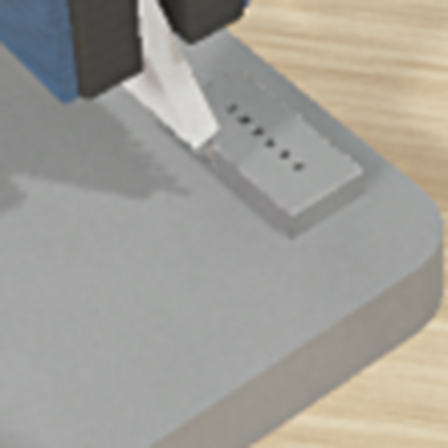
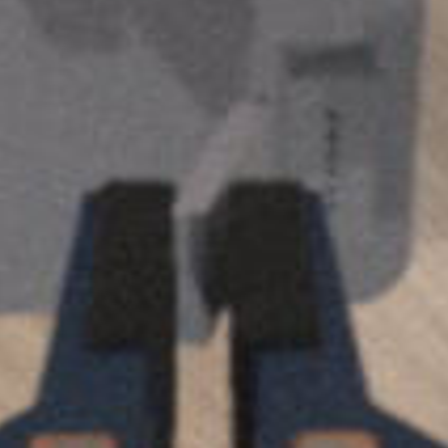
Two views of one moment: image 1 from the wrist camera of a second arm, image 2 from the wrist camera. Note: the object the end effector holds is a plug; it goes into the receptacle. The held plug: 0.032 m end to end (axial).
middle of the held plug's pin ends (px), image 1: [183, 136]
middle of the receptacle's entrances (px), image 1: [263, 136]
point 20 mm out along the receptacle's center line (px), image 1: [255, 7]
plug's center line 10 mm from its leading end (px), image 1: [156, 83]
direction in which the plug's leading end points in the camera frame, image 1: [0.28, 0.72, 0.64]
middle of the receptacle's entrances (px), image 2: [332, 162]
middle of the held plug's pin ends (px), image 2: [262, 144]
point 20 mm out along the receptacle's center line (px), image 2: [345, 254]
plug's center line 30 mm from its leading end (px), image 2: [194, 271]
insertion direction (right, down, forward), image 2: [-0.02, -0.53, 0.85]
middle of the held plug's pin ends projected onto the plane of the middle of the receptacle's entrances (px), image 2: [261, 134]
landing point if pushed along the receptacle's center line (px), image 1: [184, 151]
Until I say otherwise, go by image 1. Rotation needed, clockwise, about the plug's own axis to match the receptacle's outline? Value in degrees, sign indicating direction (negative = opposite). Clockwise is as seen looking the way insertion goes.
-2
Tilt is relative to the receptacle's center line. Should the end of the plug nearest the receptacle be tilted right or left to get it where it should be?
left
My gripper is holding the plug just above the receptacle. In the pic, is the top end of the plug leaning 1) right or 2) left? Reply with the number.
2
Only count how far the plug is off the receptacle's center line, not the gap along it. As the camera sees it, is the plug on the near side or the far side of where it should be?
the near side
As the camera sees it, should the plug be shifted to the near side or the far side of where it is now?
the far side
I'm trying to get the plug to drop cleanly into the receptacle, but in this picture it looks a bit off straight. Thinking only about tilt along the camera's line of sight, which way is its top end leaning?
Toward the camera
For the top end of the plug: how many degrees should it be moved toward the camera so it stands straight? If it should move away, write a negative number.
-6°
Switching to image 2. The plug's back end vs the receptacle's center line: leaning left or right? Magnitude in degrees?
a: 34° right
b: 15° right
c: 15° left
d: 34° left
c
